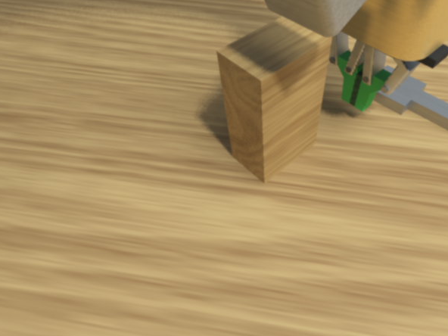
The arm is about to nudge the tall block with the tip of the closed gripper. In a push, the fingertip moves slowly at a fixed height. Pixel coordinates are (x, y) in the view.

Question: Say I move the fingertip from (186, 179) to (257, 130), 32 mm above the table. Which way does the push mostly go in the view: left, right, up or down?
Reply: right

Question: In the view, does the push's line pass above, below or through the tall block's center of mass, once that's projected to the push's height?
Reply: Through it

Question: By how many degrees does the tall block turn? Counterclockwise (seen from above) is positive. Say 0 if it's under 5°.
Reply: 0
